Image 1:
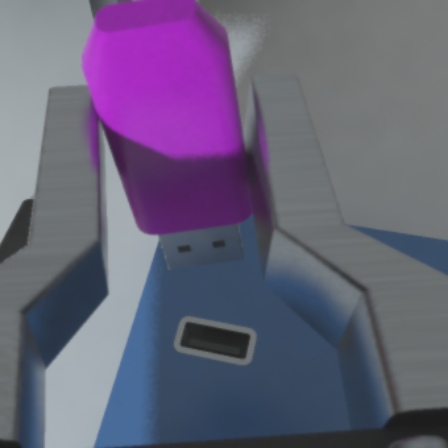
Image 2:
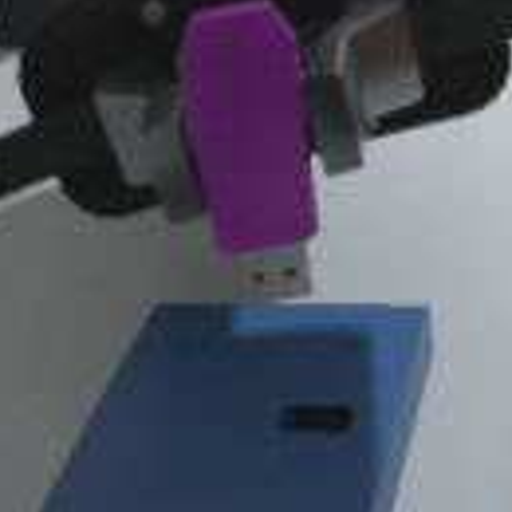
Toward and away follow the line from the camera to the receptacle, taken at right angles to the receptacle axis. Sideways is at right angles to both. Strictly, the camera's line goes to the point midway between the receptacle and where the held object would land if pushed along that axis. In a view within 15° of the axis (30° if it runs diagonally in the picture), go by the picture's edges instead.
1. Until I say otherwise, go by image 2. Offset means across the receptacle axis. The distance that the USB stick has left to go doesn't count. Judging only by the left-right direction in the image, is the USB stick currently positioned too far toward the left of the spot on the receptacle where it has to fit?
Yes

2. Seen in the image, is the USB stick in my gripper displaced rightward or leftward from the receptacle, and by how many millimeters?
Leftward, 1.2 mm

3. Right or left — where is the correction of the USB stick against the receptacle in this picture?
Right

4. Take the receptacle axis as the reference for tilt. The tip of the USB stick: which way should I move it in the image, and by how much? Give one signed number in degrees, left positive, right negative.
-2°

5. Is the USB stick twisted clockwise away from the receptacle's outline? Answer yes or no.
No

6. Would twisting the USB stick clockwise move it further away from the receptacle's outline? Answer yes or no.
No
